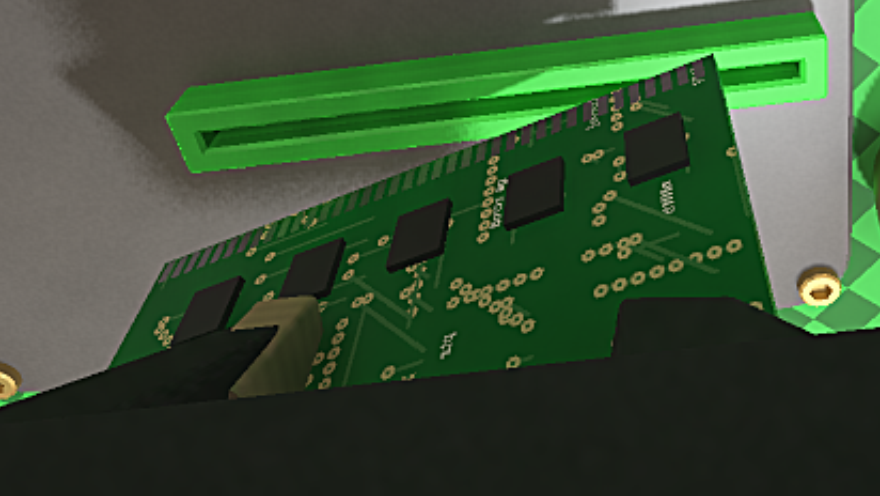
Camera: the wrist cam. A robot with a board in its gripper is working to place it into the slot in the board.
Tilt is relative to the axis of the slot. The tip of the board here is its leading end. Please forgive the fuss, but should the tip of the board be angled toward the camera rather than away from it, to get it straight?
No
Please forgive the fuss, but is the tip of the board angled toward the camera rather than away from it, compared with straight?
Yes
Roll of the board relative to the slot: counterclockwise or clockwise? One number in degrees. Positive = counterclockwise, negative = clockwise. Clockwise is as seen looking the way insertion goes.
17
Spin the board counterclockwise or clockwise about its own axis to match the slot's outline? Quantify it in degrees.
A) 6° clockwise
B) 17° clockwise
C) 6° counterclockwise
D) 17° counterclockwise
B
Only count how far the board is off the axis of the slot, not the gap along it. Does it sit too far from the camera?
Yes.
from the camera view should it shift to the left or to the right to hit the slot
to the right
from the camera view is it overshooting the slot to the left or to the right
to the left
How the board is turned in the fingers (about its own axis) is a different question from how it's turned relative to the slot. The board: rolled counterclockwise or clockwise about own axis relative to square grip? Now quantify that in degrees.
counterclockwise, 17°
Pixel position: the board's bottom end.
(424, 168)
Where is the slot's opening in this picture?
(499, 107)
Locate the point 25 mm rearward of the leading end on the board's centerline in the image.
(386, 329)
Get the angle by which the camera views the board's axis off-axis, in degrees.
41°
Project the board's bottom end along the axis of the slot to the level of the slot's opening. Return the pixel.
(433, 138)
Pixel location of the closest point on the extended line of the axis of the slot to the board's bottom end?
(494, 137)
